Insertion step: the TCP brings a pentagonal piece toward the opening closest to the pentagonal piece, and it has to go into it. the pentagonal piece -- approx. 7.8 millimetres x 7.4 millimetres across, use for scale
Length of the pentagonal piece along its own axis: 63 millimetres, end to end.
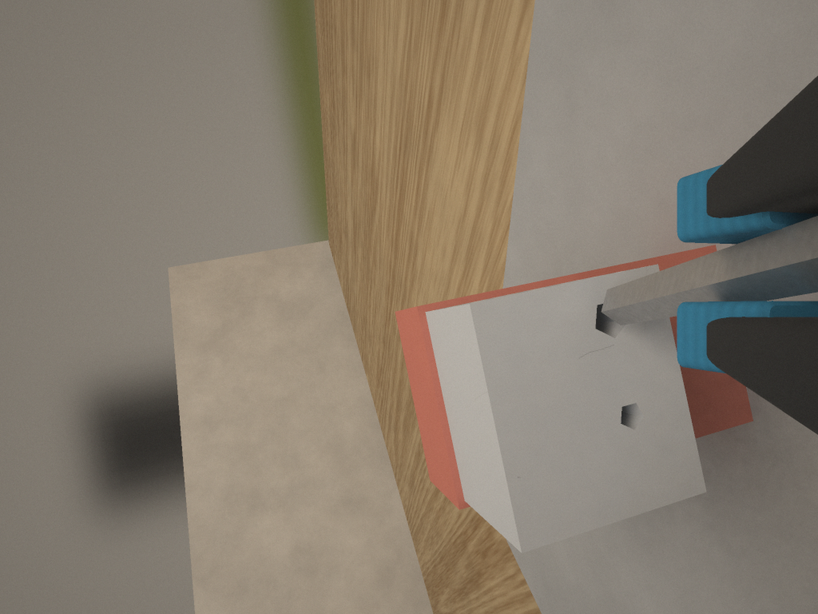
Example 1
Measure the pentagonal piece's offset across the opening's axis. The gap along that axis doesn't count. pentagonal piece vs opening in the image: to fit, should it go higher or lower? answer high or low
low
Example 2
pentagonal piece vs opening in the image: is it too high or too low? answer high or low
high
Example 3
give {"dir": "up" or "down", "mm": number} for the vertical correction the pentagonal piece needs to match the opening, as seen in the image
{"dir": "down", "mm": 3}
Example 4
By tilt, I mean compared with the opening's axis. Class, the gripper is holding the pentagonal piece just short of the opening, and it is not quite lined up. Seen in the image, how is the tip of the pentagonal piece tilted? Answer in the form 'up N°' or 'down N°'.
down 3.6°
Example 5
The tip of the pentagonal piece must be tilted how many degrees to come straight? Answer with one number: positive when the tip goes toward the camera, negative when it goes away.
+11.0°
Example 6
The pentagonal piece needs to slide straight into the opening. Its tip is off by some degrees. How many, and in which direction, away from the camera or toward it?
11.0 degrees, away from the camera.
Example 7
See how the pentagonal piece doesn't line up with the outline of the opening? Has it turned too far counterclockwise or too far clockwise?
clockwise
